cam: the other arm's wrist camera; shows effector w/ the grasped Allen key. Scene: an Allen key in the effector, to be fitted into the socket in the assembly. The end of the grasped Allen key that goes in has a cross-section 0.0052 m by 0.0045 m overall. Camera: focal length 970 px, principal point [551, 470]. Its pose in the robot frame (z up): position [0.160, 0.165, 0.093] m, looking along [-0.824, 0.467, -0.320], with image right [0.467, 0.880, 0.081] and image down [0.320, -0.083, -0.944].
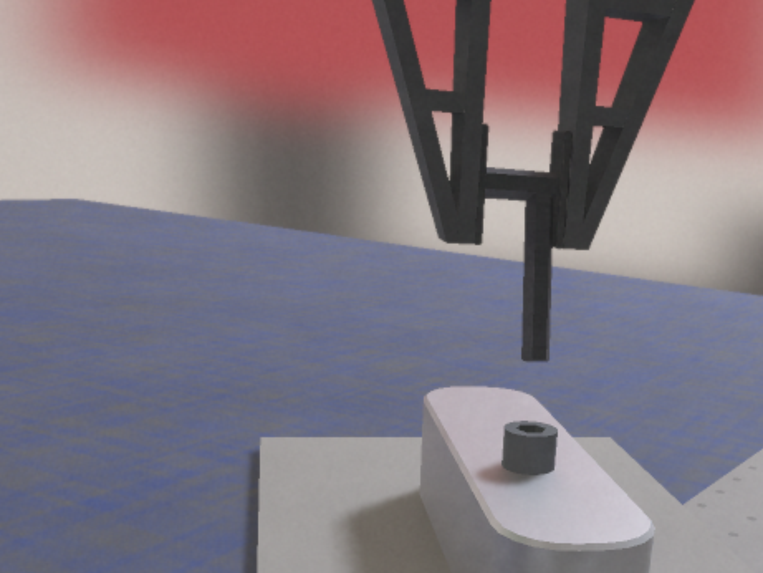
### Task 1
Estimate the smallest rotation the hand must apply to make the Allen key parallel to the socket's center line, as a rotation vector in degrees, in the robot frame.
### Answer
[2, 11, 0]
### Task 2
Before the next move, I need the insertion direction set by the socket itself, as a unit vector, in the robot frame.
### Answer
[0.00, 0.00, -1.00]
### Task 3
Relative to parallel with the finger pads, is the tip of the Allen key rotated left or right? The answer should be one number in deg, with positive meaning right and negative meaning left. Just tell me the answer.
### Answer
0
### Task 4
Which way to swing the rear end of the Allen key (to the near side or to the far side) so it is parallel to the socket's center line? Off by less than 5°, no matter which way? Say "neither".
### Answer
near side
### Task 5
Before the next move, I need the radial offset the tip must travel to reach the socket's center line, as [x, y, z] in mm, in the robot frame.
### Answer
[0.0, 0.2, 0.0]
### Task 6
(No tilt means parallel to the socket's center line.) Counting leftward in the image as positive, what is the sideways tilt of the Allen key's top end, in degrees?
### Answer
3°
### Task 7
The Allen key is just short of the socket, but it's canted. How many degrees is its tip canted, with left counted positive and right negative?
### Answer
-3°
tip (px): [535, 361]
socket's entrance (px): [531, 428]
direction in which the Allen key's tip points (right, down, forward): [-0.03, 0.99, 0.14]
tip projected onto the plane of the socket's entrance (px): [530, 428]
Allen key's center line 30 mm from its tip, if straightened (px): [549, 186]
